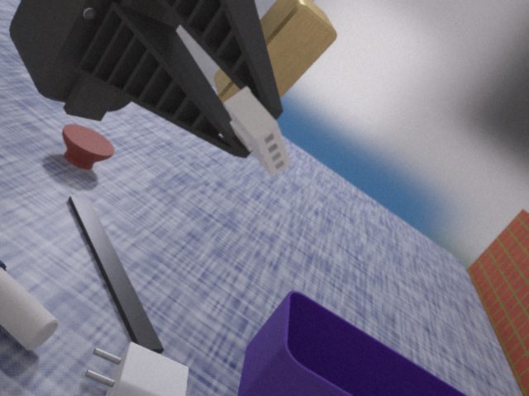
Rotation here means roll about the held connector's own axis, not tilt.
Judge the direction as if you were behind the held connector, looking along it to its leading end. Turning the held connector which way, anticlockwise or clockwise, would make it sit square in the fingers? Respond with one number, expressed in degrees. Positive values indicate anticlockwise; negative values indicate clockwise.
-32

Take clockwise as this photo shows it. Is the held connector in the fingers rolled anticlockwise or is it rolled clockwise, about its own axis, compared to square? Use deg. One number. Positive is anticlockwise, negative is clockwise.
-32

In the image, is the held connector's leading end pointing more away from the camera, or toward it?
toward

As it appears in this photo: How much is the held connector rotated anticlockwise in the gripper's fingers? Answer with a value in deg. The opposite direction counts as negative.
-32
